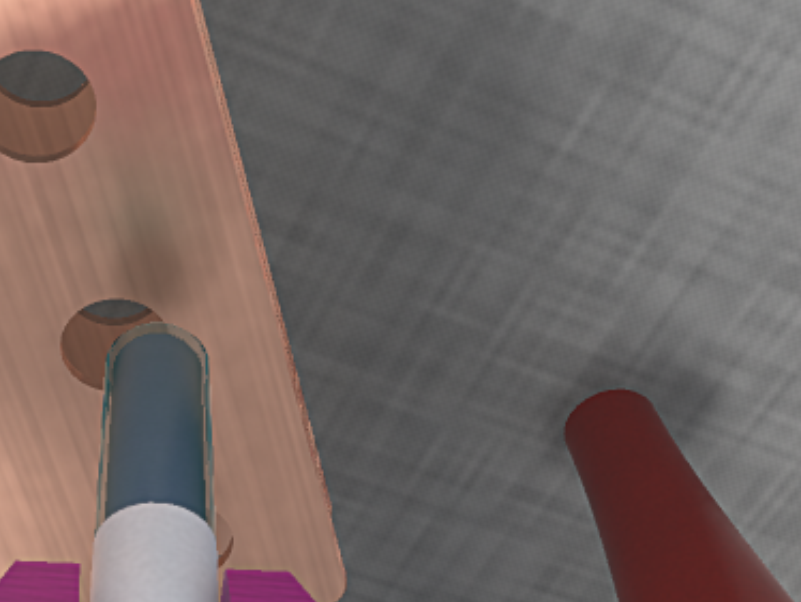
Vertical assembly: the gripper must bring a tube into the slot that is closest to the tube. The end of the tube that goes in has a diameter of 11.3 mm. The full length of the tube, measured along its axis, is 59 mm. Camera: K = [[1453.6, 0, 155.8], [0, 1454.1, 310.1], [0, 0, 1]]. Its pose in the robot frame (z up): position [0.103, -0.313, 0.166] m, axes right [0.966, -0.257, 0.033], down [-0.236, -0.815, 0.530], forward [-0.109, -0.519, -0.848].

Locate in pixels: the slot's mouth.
(115, 346)
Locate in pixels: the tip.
(157, 360)
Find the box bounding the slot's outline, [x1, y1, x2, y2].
[60, 299, 171, 391]
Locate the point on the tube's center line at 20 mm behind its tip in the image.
(155, 483)
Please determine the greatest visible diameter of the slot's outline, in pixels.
111
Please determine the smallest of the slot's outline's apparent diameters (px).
92
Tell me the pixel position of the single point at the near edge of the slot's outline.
(113, 298)
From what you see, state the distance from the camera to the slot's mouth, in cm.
16.7 cm
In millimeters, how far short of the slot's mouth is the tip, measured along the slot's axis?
8.8 mm
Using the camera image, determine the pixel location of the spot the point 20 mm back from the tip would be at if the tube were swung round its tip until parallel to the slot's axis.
(164, 475)
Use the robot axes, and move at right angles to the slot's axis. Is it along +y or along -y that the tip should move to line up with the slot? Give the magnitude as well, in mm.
2.5 mm -y
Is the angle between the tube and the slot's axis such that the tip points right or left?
right
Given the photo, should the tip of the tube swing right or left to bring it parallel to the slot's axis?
left
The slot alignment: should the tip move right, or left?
left
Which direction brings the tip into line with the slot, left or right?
left
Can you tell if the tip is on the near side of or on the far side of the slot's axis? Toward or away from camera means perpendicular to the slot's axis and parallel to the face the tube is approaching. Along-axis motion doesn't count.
near side
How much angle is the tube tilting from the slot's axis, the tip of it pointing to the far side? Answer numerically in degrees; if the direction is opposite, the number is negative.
-3
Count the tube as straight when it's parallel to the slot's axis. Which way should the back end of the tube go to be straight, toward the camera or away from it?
Toward the camera, by 3°.
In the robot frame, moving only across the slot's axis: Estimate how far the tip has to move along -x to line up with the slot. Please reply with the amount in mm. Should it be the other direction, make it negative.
5.3
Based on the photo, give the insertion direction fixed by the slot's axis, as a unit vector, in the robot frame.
[0.00, 0.00, -1.00]
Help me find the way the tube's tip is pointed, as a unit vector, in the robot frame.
[0.05, 0.03, -1.00]
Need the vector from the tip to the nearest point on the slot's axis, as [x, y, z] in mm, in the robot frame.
[-5.3, -2.5, 0.0]
